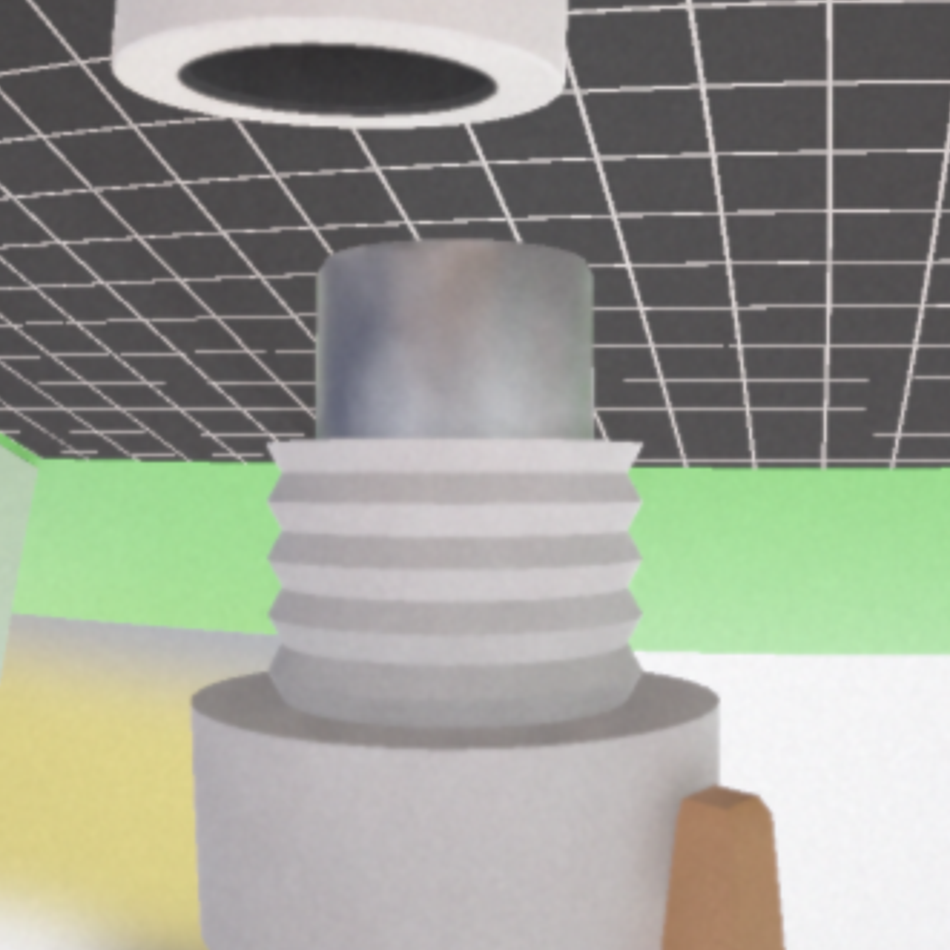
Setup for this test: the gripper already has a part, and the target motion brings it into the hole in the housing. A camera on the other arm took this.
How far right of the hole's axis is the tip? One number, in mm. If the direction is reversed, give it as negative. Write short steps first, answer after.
Tip at (455, 264), hole at (337, 84)
Gap along the axis ≈ 15.8 mm
Pushed straight in, it lands at (460, 106)
Its miss has a component of 124.5 px right
Scale that way ≈ 10.38 px/mm
Offset = 124.5 / 10.38 = 12.0 mm
Answer: 12.0
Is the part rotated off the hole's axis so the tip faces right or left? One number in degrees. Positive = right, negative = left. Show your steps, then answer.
Tip at (455, 264)
50 mm back along its center line: (456, 772)
If it were straight, that would be at (442, 761)
The difference has a component of 11.7 px right
At about 10.02 px/mm, that's 11.7 / 10.02 = 1.2 mm
Its tail end leans asin(1.2 / 50) = 1° that way, so its tip points left
Answer: -1
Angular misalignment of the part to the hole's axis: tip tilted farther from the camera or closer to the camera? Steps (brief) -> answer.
If it were straight, the part would be seen about 85° from end-on
It's seen about 80° from end-on
Its tail end leans 85 - 80 = 5° closer to the camera, so its tip points farther from the camera
Answer: farther
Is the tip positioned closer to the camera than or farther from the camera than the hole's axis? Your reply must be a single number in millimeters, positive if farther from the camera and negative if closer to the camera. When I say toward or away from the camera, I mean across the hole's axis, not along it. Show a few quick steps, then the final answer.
Tip at (455, 264), hole at (337, 84)
Gap along the axis ≈ 15.8 mm
Pushed straight in, it lands at (460, 106)
Its miss has a component of 18.1 px farther from the camera
Scale that way ≈ 2.27 px/mm
Offset = 18.1 / 2.27 = 8.0 mm
Answer: 8.0
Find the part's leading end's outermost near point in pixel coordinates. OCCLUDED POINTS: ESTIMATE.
(462, 239)
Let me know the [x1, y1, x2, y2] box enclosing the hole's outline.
[188, 45, 487, 115]
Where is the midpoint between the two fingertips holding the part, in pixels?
(480, 732)
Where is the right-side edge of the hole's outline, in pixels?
(487, 90)
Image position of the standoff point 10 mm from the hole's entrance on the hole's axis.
(332, 189)
